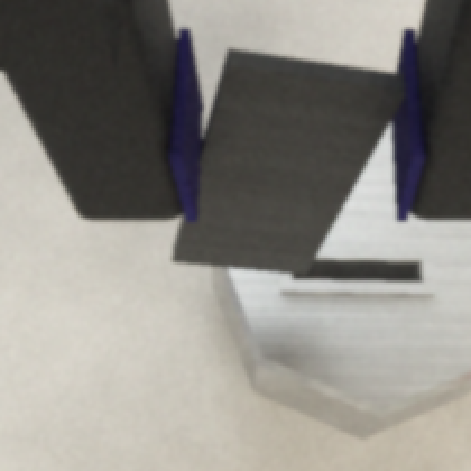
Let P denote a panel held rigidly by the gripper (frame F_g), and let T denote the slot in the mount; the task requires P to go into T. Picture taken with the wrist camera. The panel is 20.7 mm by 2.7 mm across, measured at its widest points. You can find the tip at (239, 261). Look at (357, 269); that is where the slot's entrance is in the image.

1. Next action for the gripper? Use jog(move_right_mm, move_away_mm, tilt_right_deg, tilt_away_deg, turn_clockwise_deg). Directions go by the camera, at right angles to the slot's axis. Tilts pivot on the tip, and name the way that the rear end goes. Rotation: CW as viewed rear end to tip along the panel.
jog(18.7, 7.6, -8, -11, -1)
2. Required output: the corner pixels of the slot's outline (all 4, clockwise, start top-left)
(293, 258), (420, 260), (421, 281), (293, 278)
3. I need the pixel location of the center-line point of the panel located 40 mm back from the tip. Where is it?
(303, 107)
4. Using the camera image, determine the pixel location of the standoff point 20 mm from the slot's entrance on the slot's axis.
(374, 226)
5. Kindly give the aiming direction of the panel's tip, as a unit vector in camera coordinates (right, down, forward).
[-0.24, 0.55, 0.80]
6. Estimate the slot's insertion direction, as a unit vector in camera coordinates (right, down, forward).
[-0.07, 0.43, 0.90]
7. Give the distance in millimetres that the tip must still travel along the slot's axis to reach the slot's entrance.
12.8 mm
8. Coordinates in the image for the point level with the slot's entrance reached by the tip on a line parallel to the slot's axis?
(238, 287)
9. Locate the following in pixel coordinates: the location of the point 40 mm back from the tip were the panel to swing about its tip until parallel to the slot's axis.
(244, 147)
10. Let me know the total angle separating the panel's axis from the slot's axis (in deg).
13°
